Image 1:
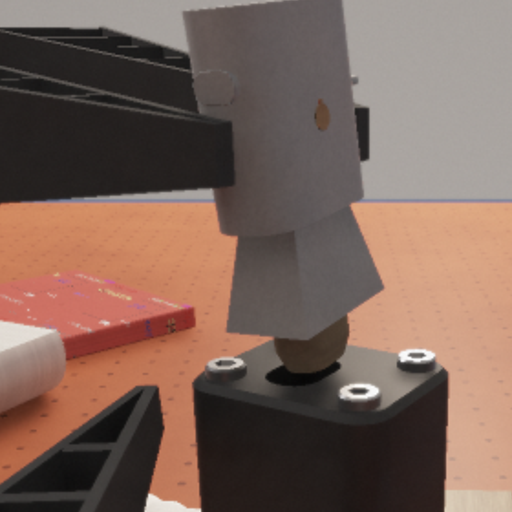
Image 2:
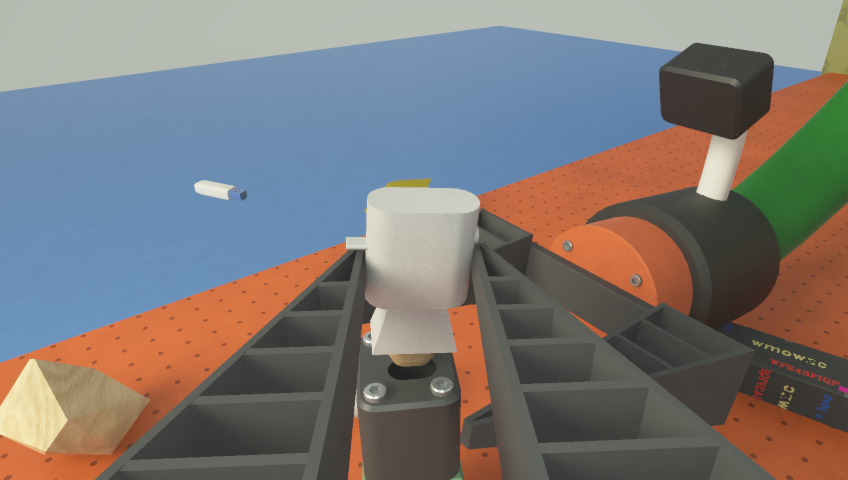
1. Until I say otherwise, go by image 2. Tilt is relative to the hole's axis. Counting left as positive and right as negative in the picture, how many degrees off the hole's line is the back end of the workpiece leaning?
-5°
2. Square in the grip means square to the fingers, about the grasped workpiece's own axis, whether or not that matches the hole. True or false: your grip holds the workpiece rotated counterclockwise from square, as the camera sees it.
True
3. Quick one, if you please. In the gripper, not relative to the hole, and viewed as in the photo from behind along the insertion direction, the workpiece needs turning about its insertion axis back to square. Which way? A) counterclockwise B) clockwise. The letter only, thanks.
B
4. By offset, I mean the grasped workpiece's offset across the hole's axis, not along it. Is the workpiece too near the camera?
No
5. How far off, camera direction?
2.2 mm too far from the camera.
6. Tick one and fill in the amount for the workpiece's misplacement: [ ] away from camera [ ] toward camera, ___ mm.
Away from camera, 2.2 mm
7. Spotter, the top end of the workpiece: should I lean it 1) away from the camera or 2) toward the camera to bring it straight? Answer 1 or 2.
1
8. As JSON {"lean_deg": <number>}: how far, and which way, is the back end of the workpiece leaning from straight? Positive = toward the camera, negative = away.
{"lean_deg": 4}
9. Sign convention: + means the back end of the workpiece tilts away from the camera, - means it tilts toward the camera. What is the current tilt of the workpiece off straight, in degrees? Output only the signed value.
-4
